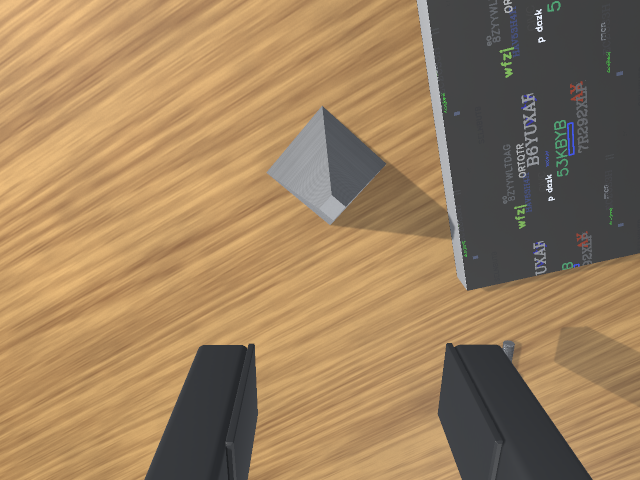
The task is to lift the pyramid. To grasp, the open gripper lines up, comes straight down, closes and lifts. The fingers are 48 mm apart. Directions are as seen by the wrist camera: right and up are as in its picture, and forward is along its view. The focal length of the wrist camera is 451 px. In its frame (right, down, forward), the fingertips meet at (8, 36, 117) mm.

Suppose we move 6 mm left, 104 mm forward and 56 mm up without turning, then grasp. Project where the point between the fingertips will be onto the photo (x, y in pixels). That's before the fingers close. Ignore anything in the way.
(324, 199)

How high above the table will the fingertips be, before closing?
70 mm

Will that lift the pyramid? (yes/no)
yes
